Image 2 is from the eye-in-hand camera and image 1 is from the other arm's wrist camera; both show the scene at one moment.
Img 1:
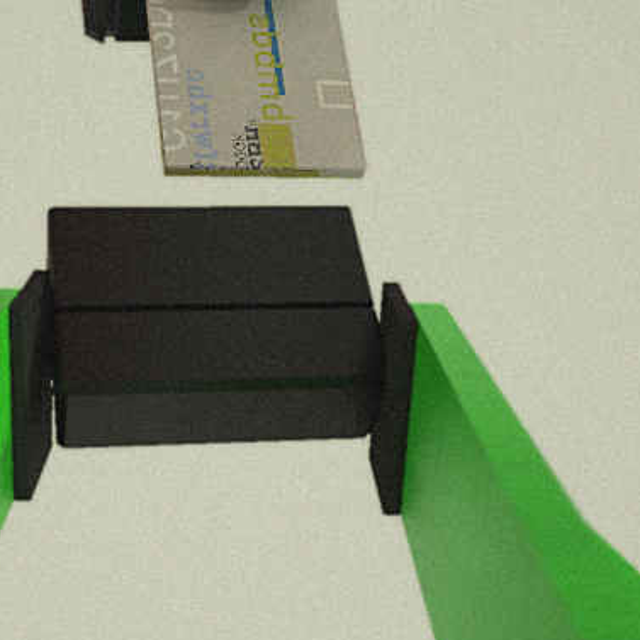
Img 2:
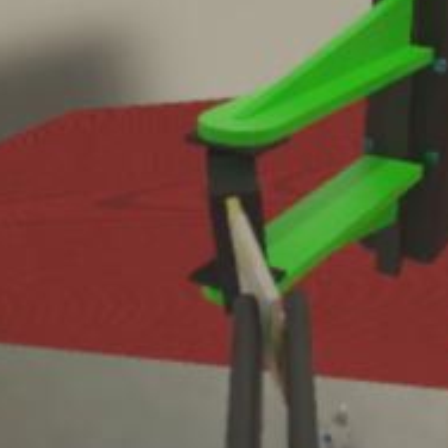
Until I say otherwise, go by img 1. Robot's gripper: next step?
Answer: Swing the grasped SD card's rear end 2° left and 9° away from the camera, pivoting on its leading end. Shift the grasped SD card 9.1 mm left and 2.5 mm towards the camera. Then guide it straight in.
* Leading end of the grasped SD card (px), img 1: (266, 173)
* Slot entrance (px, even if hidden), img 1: (196, 238)
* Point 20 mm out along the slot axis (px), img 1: (178, 113)
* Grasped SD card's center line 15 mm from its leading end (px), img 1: (252, 71)
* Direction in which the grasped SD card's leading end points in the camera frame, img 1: [0.10, 0.91, -0.41]
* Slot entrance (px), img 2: (242, 256)
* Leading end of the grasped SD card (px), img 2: (239, 248)
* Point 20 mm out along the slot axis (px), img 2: (248, 315)
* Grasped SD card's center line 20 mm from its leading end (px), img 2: (263, 309)
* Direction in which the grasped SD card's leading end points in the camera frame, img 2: [-0.31, -0.48, 0.82]
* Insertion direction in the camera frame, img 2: [-0.15, -0.50, 0.85]
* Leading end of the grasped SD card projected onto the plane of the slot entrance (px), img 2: (236, 220)
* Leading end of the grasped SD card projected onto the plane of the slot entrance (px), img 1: (279, 239)

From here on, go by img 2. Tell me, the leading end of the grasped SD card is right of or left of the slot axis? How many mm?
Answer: 0.4 mm left
